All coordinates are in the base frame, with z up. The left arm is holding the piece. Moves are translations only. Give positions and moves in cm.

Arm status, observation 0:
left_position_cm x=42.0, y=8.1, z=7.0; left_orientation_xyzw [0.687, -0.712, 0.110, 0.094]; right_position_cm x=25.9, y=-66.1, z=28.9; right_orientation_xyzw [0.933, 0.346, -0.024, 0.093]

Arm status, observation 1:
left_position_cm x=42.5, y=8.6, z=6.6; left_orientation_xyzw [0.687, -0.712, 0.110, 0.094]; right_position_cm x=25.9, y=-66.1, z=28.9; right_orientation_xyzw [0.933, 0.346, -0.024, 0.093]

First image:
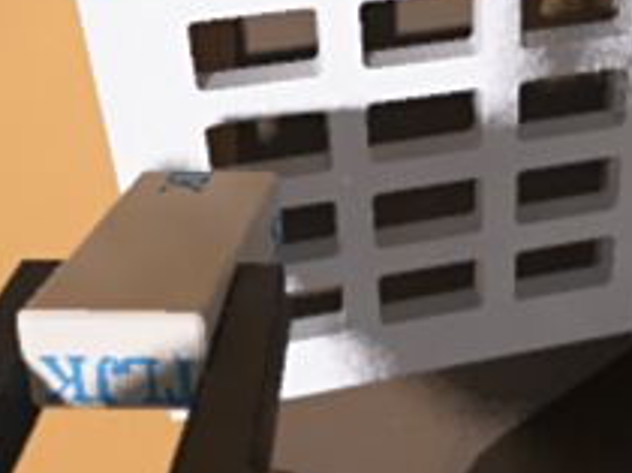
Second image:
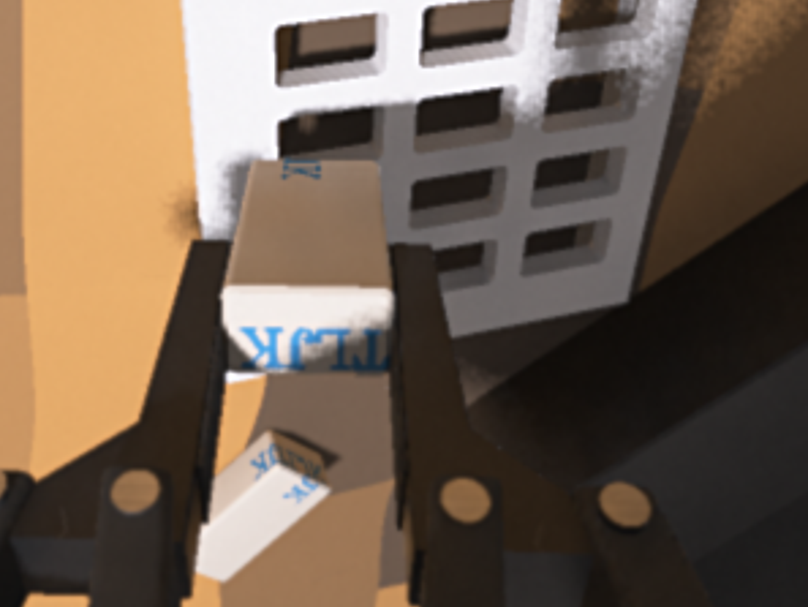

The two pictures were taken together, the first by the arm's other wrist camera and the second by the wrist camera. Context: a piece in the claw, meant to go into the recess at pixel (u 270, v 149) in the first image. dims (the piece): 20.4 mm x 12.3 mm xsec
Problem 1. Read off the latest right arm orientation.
[0.933, 0.346, -0.024, 0.093]
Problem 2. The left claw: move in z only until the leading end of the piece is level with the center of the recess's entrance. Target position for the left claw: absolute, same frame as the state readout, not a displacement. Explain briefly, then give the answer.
Now at x=42.5, y=8.6, z=6.6
Move by x=0.0, y=0.0, z=-2.5
x: 42.5 + 0.0 = 42.5
y: 8.6 + 0.0 = 8.6
z: 6.6 - 2.5 = 4.1
So: x=42.5, y=8.6, z=4.1
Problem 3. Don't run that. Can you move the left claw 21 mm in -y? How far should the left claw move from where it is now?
x=0.0, y=-2.1, z=0.0
